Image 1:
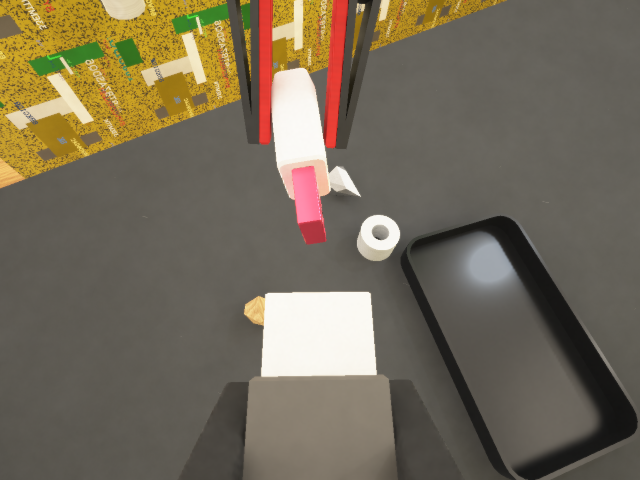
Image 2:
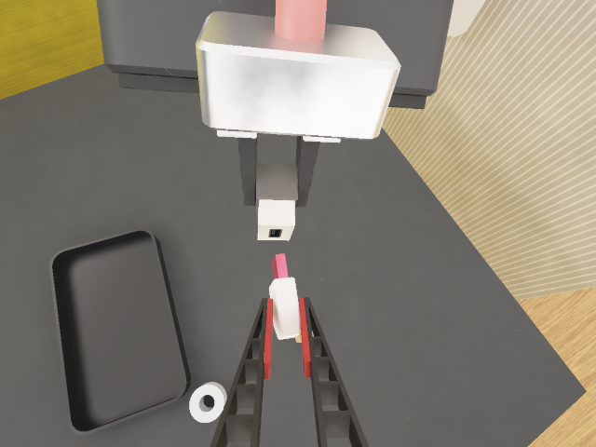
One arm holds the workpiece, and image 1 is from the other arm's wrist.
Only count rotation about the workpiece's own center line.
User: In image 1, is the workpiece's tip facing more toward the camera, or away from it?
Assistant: toward
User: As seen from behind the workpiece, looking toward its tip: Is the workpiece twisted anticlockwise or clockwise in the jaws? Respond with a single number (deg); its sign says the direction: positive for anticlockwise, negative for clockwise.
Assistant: -11
